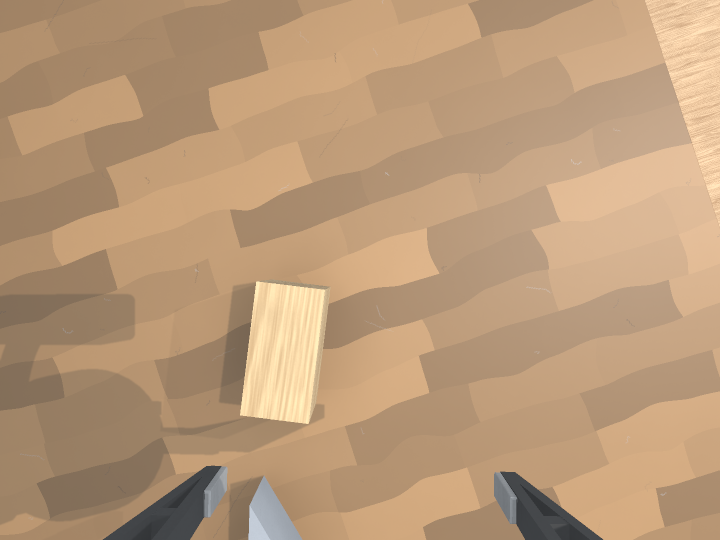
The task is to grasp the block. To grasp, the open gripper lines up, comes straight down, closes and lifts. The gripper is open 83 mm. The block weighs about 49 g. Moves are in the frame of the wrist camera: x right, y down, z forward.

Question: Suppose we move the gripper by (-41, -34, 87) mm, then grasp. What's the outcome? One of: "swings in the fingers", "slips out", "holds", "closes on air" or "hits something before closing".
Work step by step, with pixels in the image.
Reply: Open fingertips: (203, 329) and (361, 331)
Their height above the table: 25 mm
Way in: clear.
The fingers overlap it by 10 mm from their tips.
Width at the pads: 35 mm
Once gripped, the pads press on it head-on.
Weight: about 49 g
Center of mass: (288, 346), 10 mm horizontally from the middle of where it's gripped
The pads can hold that.
Answer: holds
